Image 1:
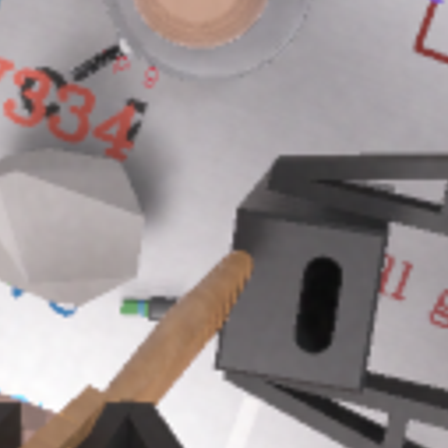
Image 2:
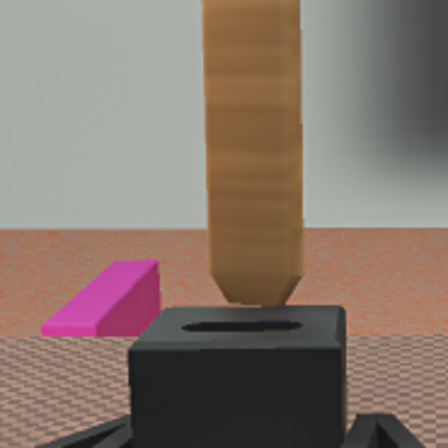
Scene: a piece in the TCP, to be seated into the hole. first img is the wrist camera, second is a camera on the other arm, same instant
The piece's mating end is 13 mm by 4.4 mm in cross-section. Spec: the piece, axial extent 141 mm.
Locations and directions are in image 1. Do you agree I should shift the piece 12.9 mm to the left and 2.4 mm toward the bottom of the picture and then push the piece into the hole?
No. That move goes the wrong way. Twist the piece 20° anticlockwise, as seen from its back end. Move the piece 12.9 mm to the right and 2.4 mm toward the bottom of the picture. Then guide it straight in.
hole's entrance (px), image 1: (318, 305)
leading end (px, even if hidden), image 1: (227, 287)
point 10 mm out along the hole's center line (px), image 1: (314, 319)
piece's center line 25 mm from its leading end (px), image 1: (199, 318)
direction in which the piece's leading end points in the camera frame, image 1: [0.10, -0.13, 0.99]
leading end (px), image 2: (256, 303)
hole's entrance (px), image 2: (242, 326)
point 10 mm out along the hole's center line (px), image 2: (239, 242)
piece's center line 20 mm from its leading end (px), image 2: (253, 148)
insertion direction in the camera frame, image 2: [0.00, 0.98, 0.20]
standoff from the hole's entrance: 0.2 mm
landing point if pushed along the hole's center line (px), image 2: (256, 305)
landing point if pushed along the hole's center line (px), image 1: (227, 287)

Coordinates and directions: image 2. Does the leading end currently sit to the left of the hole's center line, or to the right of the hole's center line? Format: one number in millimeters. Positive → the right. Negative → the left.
1.8

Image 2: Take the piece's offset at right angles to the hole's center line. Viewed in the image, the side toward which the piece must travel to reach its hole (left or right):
Left
